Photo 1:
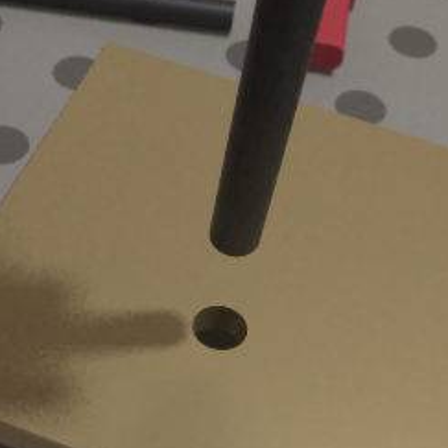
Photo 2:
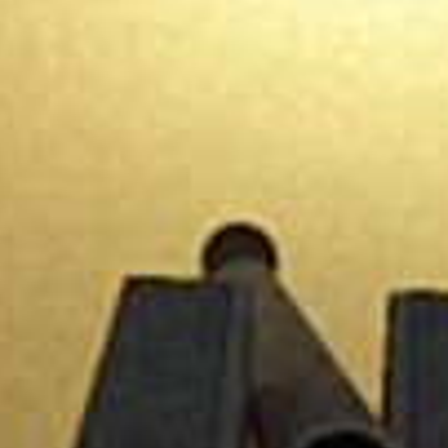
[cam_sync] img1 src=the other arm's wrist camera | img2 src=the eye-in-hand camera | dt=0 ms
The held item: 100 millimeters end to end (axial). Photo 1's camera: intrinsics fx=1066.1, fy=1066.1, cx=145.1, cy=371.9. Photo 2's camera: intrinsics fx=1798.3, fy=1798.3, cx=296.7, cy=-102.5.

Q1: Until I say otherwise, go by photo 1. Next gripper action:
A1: Swing the held item's back end 6 degrees farther from the camera, pivoting on its leading end. Shift the held item 0.0024 m farther from the camera. Then slide it straight in.
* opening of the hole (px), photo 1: (219, 327)
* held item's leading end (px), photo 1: (234, 235)
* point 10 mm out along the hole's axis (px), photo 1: (226, 294)
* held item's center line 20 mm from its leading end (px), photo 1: (253, 156)
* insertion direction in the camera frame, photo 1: [-0.07, 0.57, 0.82]
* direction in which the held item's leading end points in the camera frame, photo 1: [-0.07, 0.48, 0.88]
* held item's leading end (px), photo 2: (245, 296)
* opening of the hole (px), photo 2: (239, 261)
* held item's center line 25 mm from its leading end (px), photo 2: (260, 325)
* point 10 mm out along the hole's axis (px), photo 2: (235, 269)
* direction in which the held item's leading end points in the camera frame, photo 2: [-0.09, 0.10, 0.99]
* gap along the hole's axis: 0.0283 m
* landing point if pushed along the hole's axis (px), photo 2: (255, 271)
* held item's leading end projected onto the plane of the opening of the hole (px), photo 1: (214, 337)

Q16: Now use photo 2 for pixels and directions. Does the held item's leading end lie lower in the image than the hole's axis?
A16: yes

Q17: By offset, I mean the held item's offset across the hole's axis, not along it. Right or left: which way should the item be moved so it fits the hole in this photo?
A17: left

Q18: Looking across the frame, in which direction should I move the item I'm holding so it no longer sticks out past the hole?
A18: To the left.
